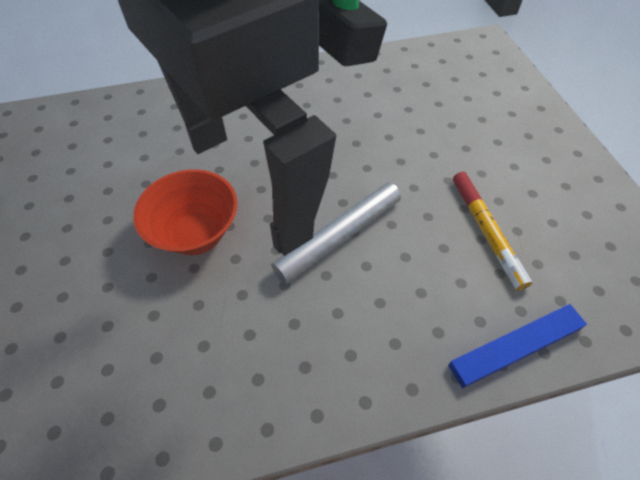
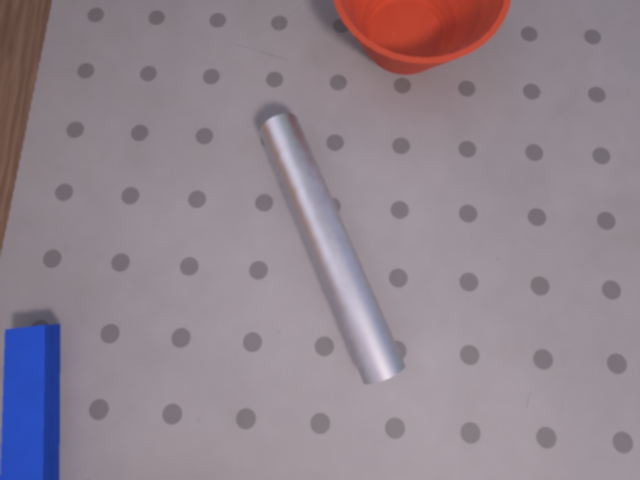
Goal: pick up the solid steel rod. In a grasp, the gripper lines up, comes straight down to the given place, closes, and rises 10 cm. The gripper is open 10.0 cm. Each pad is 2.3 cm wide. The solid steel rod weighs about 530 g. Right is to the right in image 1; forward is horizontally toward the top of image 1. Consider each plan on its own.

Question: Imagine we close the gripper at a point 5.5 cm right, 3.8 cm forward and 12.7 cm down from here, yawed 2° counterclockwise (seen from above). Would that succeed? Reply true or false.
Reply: true

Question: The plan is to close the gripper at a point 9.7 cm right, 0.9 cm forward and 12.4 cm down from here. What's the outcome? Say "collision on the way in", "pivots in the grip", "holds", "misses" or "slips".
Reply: collision on the way in

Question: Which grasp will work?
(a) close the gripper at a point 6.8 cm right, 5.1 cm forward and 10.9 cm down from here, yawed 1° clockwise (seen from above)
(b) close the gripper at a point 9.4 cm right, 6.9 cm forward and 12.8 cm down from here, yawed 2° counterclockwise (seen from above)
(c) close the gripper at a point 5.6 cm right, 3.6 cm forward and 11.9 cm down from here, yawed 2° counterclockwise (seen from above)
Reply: (b)

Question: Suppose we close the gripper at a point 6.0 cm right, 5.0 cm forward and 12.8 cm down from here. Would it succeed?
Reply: Yes.

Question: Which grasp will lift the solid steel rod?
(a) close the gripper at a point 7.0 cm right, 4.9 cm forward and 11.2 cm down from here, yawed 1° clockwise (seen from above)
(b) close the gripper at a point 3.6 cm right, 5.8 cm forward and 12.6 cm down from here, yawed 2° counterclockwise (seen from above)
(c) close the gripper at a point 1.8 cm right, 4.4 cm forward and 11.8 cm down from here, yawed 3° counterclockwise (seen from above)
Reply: (b)

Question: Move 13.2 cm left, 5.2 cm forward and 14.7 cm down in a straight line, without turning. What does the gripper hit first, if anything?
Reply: The bowl

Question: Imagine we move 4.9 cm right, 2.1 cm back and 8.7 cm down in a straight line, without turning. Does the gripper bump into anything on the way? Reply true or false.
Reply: false

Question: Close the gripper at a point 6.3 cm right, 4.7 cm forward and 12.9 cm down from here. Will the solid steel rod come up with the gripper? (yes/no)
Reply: yes
